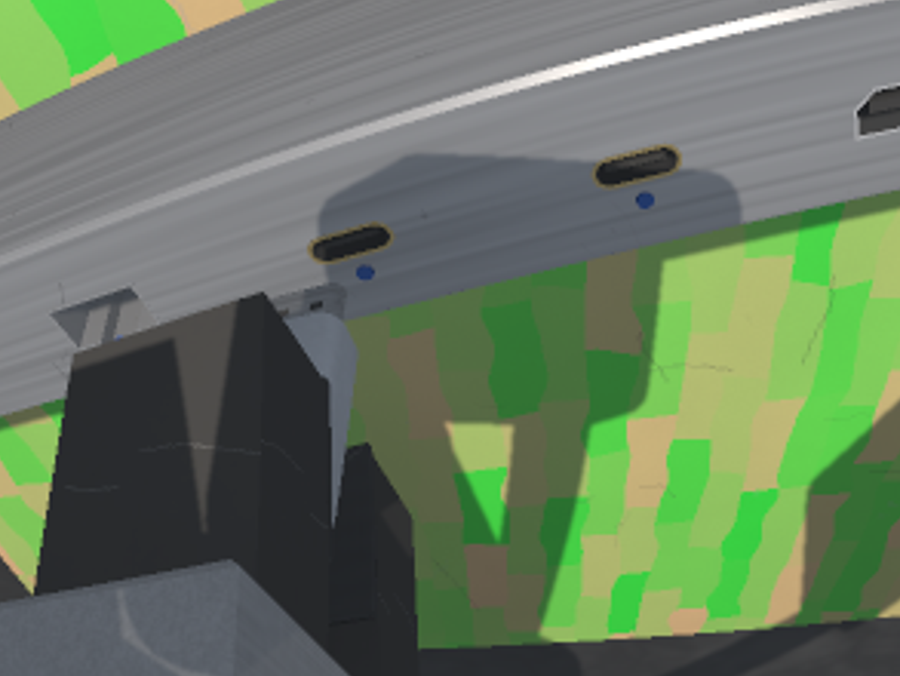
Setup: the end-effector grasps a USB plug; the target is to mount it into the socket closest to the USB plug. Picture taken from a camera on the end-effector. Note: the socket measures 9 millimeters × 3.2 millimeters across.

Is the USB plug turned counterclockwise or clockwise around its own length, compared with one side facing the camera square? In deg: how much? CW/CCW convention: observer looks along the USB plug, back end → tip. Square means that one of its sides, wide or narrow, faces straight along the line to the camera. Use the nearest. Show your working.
Across its tip, its midline runs from (271, 306) to (345, 288)
Square to the camera, that would run from (267, 289) to (348, 305)
So it's rolled about 31° counterclockwise
Answer: counterclockwise, 31°
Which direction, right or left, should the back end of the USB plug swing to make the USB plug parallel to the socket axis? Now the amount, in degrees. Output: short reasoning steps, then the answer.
Tip at (307, 297)
10 mm back along its center line: (295, 366)
If it were straight, that would be at (303, 371)
The difference has a component of 8.3 px left
At about 10.74 px/mm, that's 8.3 / 10.74 = 0.8 mm
Its back end leans asin(0.8 / 10) = 5° that way, so its tip points right
Answer: right, 5°
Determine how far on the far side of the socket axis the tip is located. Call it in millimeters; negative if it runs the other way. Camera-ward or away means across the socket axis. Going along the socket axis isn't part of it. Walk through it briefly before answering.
Tip at (307, 297), socket at (350, 243)
Gap along the axis ≈ 11.7 mm
Pushed straight in, it lands at (311, 223)
Its miss has a component of 18.7 px toward the camera
Scale that way ≈ 6.99 px/mm
Offset = 18.7 / 6.99 = 2.7 mm
Answer: -2.7
